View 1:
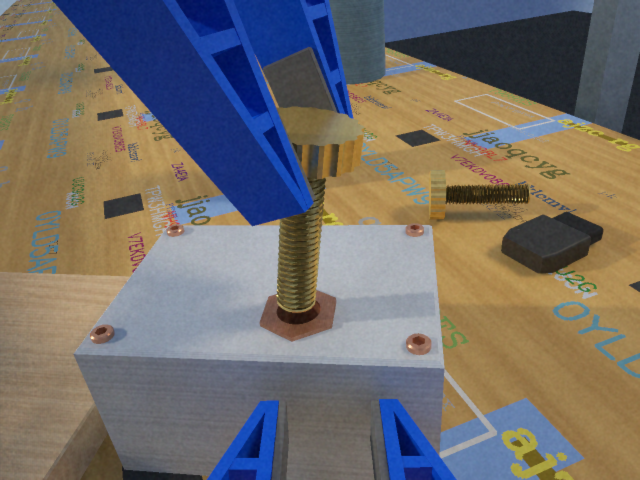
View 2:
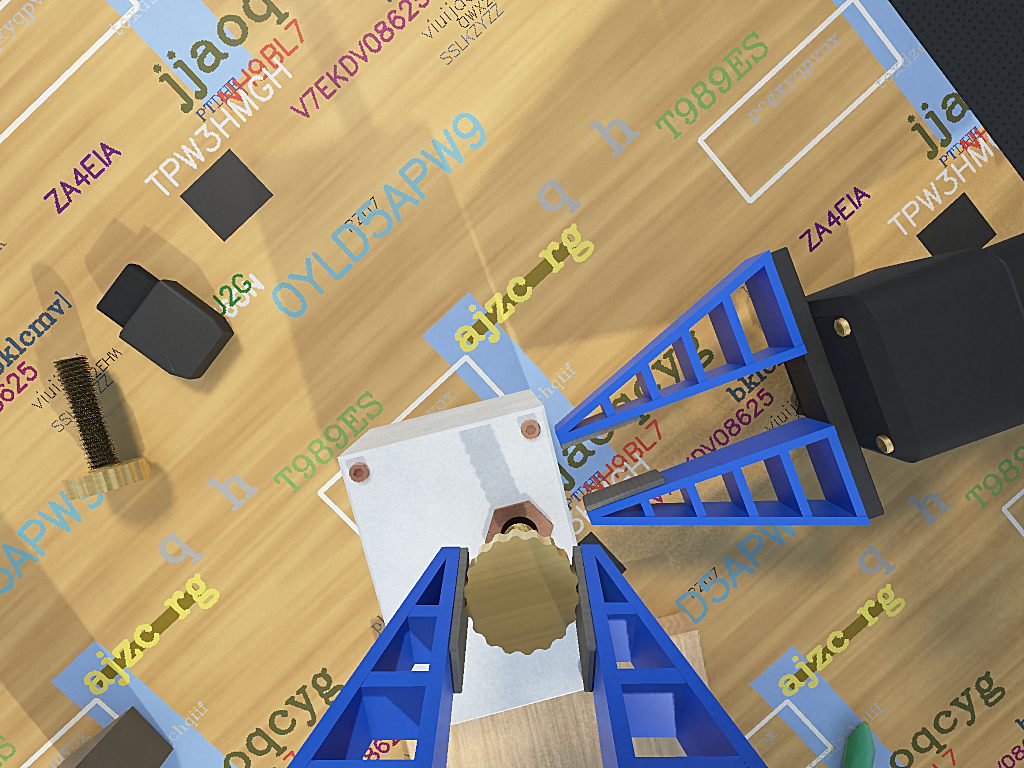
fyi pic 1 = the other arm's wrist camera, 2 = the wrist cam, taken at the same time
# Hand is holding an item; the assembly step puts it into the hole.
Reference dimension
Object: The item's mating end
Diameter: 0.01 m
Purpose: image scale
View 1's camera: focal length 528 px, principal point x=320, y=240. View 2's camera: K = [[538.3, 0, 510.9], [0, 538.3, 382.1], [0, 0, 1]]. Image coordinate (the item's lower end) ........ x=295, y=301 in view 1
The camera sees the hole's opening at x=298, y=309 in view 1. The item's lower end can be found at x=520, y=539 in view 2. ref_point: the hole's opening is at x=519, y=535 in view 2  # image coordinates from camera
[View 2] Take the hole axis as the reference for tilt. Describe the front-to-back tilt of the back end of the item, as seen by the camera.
Leaning toward the camera
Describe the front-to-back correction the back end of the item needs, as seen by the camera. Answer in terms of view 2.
Leaning away from the camera
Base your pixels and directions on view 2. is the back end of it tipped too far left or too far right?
left
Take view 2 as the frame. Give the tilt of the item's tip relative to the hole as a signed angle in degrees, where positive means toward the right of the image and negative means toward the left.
+2°
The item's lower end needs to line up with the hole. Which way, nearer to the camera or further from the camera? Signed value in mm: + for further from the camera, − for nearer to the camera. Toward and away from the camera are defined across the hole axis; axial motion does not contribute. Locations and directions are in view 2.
-0.4
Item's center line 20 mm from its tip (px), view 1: x=300, y=232
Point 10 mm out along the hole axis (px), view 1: x=294, y=277
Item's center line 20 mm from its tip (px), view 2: x=520, y=559
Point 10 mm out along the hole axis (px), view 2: x=521, y=548
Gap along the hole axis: 2.7 mm
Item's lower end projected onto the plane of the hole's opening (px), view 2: x=519, y=536
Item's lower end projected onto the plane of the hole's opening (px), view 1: x=297, y=309
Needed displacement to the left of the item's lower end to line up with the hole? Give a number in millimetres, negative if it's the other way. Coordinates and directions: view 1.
-0.4
